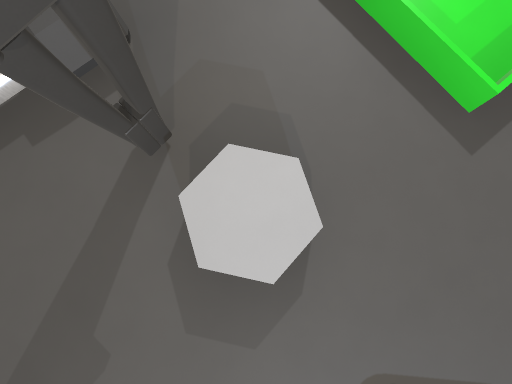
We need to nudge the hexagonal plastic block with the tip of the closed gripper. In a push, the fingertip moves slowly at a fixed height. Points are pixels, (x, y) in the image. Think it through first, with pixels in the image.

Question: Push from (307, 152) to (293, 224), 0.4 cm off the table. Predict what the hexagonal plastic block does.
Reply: Center of mass: (250, 214)
Looking along the push, its line passes 2.7 cm left of the center of mass.
Pushing on the left turns it clockwise.
Answer: It slides, and turns clockwise by about 35° (seen from above).
